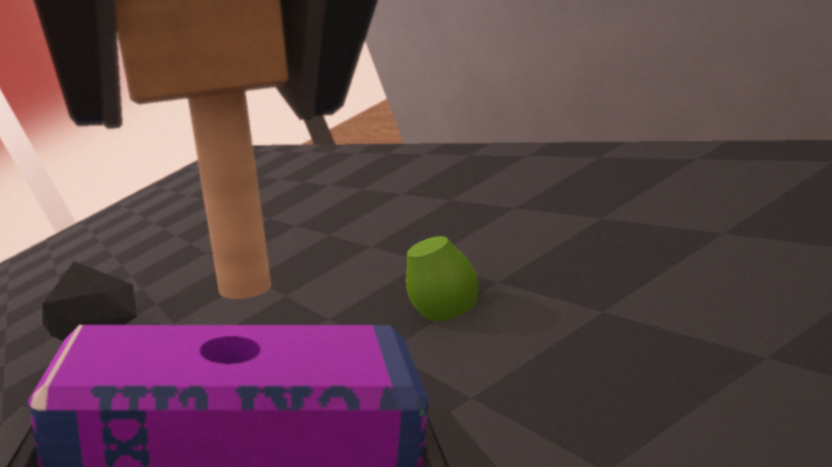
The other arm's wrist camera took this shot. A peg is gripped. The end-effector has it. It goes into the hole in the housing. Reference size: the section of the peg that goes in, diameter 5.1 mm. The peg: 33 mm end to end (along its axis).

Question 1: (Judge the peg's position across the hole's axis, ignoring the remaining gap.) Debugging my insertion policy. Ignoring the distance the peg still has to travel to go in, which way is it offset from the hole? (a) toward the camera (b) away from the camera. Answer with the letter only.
a
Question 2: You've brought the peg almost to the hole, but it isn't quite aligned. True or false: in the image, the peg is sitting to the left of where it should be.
False
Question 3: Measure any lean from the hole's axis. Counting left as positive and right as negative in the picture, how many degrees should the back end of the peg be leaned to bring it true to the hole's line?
-7°
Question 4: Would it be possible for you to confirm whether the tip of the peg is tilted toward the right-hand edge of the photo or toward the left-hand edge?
It is tilted toward the right-hand edge.
